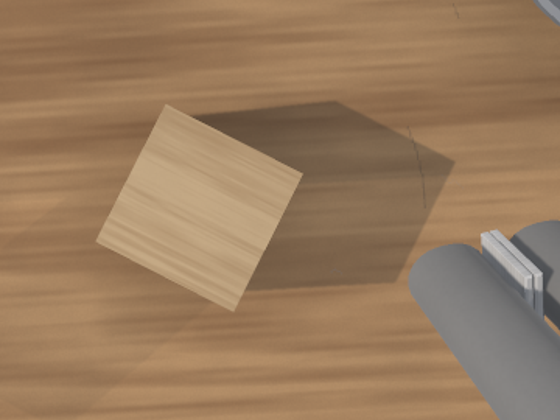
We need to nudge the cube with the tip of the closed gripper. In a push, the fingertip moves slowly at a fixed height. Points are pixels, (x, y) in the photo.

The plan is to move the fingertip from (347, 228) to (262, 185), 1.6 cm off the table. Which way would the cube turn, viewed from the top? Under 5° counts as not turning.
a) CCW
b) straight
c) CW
a
